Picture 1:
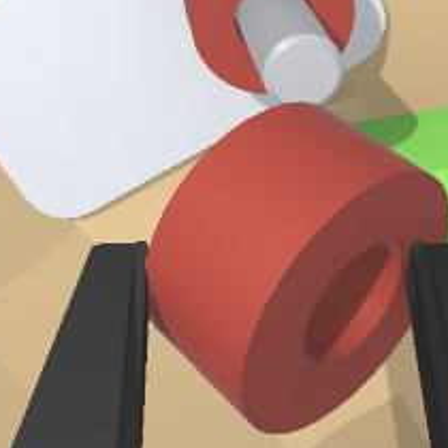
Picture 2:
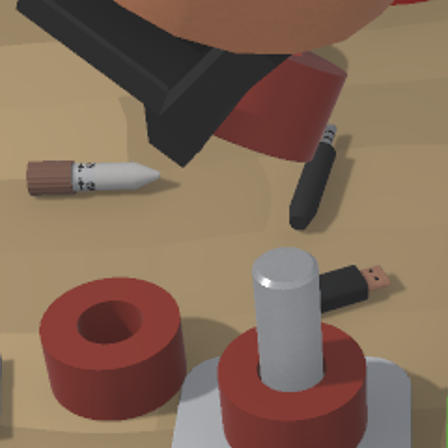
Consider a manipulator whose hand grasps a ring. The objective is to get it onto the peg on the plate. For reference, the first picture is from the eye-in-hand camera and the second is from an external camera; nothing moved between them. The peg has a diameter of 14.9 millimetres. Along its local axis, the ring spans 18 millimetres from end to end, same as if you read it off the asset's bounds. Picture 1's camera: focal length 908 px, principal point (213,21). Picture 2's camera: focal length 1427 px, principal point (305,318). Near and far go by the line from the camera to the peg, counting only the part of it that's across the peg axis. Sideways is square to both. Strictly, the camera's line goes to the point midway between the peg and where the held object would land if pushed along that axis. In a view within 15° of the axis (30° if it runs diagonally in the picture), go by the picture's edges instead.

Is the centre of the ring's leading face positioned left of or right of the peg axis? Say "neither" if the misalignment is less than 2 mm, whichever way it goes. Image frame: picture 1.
Left

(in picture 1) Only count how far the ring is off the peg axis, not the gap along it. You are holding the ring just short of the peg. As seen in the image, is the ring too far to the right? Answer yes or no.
No

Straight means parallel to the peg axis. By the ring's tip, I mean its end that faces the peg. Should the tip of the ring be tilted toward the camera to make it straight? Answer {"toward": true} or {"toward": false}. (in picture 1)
{"toward": false}
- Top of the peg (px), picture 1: (304,74)
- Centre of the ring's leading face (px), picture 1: (252,223)
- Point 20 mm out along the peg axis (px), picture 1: (331,123)
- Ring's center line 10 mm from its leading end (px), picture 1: (306,267)
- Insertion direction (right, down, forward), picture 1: [-0.12, -0.33, 0.94]
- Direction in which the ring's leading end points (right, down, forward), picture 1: [-0.64, -0.39, 0.66]
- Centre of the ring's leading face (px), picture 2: (227,125)
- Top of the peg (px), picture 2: (285,264)
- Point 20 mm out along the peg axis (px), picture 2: (280,191)
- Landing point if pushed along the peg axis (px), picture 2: (244,308)
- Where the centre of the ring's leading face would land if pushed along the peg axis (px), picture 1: (211,82)

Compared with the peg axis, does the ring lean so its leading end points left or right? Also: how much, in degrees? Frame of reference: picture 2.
26° left

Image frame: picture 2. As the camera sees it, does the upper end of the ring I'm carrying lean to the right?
Yes
